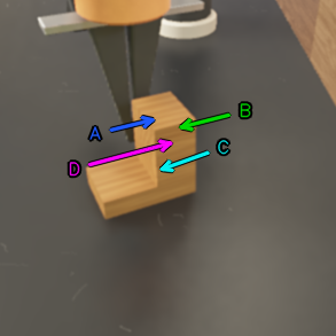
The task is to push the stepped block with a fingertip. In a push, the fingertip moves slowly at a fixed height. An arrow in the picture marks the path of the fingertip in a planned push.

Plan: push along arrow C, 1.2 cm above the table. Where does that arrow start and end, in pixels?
From [207, 152] to [162, 169]

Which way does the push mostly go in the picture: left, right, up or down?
left

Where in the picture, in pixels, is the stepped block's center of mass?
[154, 156]

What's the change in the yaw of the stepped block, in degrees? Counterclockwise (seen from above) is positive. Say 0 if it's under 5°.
0
